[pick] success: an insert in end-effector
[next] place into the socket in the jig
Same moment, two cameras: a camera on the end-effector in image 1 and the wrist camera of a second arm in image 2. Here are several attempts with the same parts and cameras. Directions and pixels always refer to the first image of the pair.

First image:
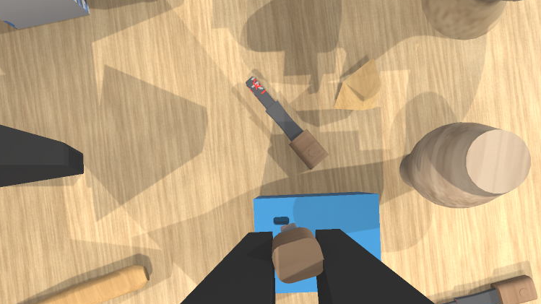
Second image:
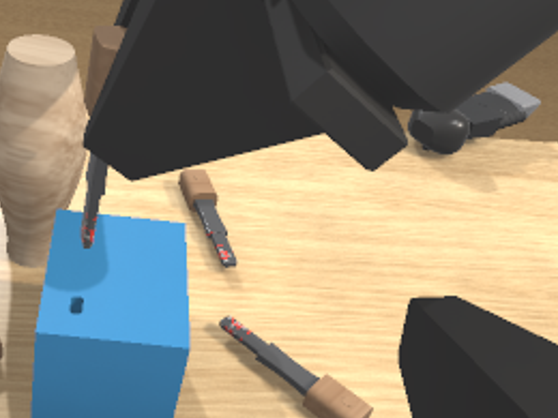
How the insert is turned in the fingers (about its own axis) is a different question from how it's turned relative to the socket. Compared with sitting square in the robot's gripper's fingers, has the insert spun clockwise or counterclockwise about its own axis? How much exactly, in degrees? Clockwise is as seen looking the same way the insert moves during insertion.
counterclockwise, 14°

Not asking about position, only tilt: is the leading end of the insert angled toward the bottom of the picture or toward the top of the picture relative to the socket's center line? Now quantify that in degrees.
up, 2°

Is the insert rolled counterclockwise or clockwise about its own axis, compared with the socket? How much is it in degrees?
counterclockwise, 14°

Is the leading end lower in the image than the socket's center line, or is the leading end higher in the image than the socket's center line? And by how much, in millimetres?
lower, 0.5 mm

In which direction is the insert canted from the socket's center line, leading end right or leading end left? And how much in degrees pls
left, 2°

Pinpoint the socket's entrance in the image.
[281, 220]

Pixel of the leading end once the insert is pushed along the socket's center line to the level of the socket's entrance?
[287, 222]

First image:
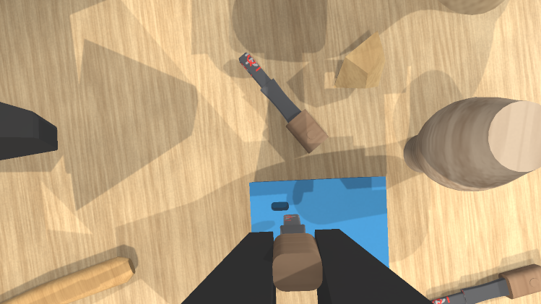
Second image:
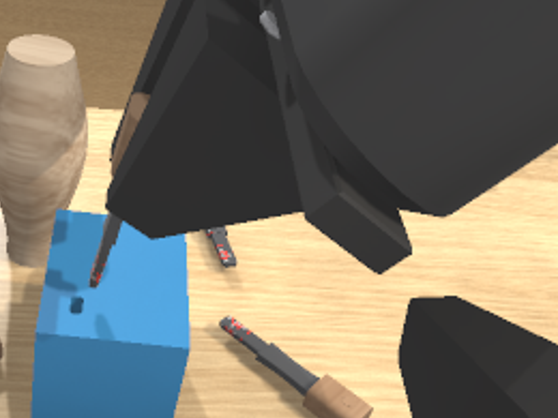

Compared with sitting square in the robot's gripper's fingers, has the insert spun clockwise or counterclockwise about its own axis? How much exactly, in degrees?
0°

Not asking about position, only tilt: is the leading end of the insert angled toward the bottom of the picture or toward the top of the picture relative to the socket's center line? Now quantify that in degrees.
up, 9°

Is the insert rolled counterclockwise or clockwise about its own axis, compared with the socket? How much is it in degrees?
0°

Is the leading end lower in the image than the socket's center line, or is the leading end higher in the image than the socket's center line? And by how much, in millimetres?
lower, 3.2 mm

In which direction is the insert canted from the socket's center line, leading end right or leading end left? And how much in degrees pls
right, 1°

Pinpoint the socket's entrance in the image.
[280, 206]

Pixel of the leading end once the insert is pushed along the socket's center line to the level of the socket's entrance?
[290, 215]

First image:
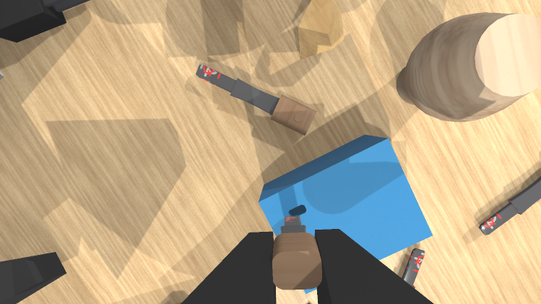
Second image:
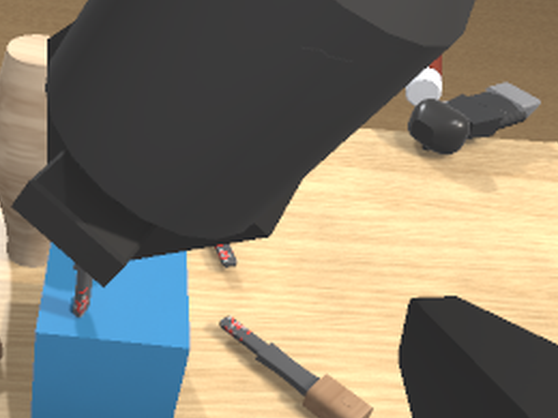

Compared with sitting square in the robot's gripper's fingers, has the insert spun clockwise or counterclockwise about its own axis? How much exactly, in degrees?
0°

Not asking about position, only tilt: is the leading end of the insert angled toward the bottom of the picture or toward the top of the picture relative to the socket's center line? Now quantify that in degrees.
0°

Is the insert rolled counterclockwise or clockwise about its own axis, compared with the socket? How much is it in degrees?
clockwise, 24°

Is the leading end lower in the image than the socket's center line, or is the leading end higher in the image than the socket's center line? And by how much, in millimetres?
lower, 2.3 mm

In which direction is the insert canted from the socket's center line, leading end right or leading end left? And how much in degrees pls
0°

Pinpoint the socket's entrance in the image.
[297, 211]

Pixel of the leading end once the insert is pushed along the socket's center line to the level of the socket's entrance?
[292, 218]
